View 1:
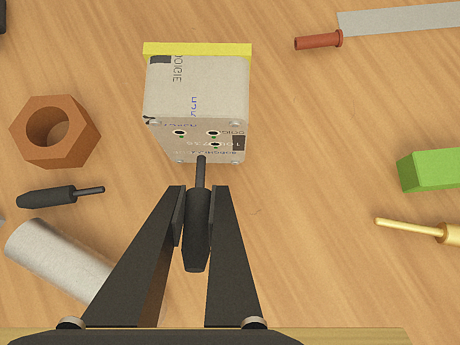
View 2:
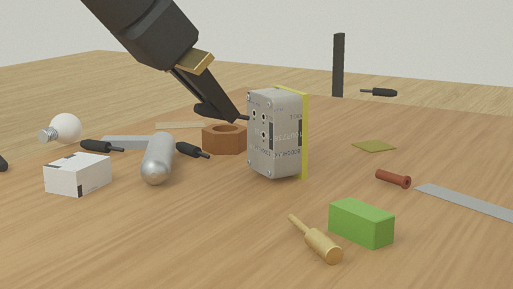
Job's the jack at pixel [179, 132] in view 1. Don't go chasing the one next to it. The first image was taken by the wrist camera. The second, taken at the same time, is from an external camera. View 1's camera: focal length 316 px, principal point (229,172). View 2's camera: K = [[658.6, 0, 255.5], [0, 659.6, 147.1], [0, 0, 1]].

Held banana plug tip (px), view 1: (201,156)
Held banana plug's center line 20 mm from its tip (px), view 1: (199,197)
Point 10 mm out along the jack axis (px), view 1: (178,153)
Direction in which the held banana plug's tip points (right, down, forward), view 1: [0.00, -0.86, 0.52]
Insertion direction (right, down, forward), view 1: [0.02, -0.97, 0.24]
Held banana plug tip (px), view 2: (248,118)
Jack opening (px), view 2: (254,113)
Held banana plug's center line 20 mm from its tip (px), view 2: (227,114)
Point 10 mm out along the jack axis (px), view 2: (243,114)
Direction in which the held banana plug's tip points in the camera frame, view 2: [0.81, 0.13, 0.56]
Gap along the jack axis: 10.7 mm
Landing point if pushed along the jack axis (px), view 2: (260,116)
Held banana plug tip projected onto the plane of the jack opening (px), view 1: (202,133)
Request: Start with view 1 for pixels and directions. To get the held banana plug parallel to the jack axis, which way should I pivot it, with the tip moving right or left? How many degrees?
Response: 1.2 degrees left
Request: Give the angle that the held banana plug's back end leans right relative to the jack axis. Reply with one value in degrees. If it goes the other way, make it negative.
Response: -1.2
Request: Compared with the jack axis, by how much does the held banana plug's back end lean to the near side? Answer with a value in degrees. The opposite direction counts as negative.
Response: 17.0
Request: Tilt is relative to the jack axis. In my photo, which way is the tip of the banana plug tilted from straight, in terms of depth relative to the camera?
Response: Away from the camera
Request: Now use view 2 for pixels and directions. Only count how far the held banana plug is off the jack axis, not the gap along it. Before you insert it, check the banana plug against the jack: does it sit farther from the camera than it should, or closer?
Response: Closer
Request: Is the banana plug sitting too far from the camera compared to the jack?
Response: No
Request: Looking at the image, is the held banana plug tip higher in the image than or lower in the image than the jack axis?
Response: Lower
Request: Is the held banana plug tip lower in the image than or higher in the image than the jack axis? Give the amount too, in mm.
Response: 3.5 mm lower
